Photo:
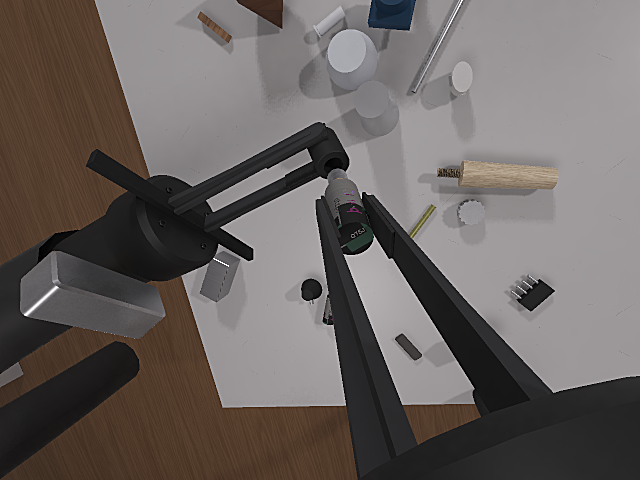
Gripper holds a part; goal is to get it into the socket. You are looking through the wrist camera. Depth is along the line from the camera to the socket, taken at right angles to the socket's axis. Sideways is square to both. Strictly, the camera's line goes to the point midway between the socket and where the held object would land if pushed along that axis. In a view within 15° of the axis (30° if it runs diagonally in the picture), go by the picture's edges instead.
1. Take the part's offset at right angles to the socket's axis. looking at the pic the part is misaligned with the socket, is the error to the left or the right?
to the left
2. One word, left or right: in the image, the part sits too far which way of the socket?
left
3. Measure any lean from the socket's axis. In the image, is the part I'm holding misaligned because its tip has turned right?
Yes
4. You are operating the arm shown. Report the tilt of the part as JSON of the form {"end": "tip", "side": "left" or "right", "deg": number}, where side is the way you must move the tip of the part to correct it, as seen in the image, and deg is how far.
{"end": "tip", "side": "left", "deg": 5}
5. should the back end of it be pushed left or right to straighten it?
right
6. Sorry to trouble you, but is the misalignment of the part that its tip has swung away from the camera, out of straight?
Yes
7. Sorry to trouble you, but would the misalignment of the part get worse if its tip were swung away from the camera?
Yes
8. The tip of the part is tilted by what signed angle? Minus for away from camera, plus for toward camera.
-17°
